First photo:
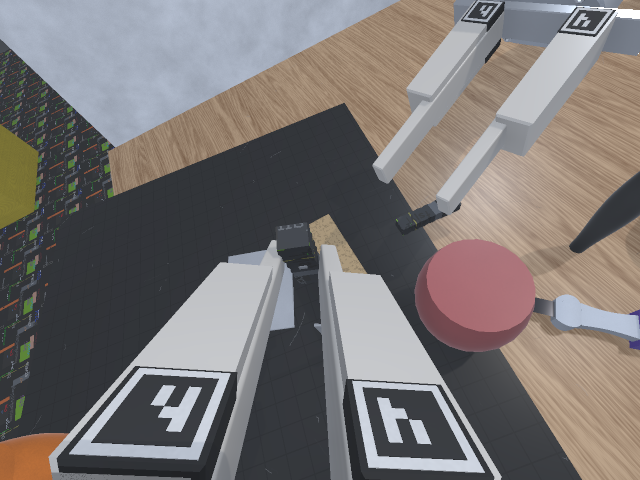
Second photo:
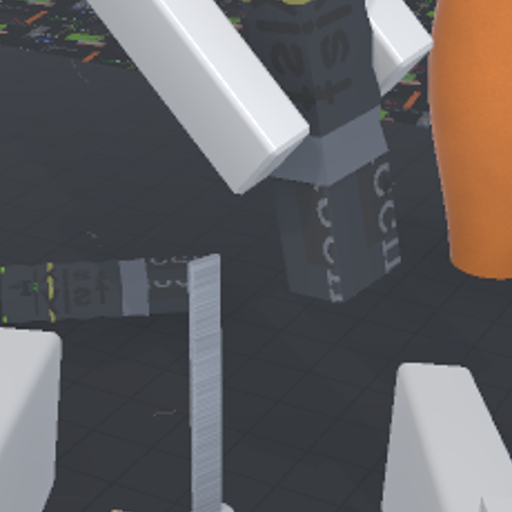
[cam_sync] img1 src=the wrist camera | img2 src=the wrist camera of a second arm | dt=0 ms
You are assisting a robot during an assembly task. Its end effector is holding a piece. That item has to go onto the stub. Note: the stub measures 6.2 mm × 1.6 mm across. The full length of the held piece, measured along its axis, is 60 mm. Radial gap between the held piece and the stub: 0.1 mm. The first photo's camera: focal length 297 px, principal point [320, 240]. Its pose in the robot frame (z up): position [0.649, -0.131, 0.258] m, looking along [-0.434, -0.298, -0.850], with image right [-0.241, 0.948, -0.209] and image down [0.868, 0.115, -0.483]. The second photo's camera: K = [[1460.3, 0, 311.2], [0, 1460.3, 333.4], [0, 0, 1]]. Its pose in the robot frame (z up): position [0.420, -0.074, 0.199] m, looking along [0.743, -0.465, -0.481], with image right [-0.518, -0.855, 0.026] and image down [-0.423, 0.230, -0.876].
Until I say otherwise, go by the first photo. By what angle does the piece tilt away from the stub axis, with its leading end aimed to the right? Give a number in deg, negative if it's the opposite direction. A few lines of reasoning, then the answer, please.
Leading end at [311, 274]
50 mm back along its center line: [296, 244]
If it were straight, that would be at [285, 231]
The difference has a component of 10.8 px to the right
At about 2.14 px/mm, that's 10.8 / 2.14 = 5.0 mm
Its top leans asin(5.0 / 50) = 6° that way, so its leading end points to the left
=> -6

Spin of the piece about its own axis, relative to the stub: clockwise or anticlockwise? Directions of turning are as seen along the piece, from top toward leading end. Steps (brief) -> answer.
Across its leading end, its midline runs from [298, 275] to [324, 272]
Matched to the stub, that would run from [298, 273] to [324, 274]
So it's rolled about 10° anticlockwise
=> anticlockwise

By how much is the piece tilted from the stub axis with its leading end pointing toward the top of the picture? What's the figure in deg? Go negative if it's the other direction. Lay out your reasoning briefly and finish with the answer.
Leading end at [311, 274]
50 mm back along its center line: [296, 244]
If it were straight, that would be at [285, 231]
The difference has a component of 13.1 px toward the bottom of the picture
At about 1.92 px/mm, that's 13.1 / 1.92 = 6.8 mm
Its top leans asin(6.8 / 50) = 8° that way, so its leading end points toward the top of the picture
=> 8

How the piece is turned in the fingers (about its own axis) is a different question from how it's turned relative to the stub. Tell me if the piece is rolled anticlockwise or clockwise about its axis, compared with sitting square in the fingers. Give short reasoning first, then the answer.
Across its leading end, its midline runs from [298, 275] to [324, 272]
Square in the fingers, that would run from [298, 273] to [324, 274]
So it's rolled about 10° anticlockwise
=> anticlockwise

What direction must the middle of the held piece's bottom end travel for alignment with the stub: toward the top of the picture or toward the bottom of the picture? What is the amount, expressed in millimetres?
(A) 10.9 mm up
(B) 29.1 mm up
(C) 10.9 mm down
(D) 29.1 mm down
D

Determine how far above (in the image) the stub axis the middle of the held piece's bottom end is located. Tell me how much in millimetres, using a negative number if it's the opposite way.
29.1

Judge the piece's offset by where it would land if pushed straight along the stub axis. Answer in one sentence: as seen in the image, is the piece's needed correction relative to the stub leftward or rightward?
Its needed correction is rightward.

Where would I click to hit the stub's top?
[319, 325]

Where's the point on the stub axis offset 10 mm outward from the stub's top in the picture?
[315, 320]

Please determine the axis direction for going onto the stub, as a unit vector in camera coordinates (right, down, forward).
[0.21, 0.48, 0.85]

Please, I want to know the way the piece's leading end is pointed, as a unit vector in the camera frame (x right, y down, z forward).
[0.11, 0.37, 0.92]

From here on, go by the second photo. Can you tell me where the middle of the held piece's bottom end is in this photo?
[345, 278]

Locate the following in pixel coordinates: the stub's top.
[204, 259]

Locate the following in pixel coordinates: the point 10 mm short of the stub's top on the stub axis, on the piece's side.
[203, 204]

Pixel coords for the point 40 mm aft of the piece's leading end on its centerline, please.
[308, 27]

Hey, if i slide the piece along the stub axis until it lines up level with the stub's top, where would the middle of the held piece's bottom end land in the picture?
[344, 312]

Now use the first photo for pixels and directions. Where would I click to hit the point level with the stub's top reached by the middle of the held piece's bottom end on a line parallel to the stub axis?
[313, 277]

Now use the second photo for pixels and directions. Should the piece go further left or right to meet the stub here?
left

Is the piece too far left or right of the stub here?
right

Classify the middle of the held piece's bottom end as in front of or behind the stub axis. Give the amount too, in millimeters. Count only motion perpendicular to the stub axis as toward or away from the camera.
in front, 18.3 mm

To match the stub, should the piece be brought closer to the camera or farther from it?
Farther
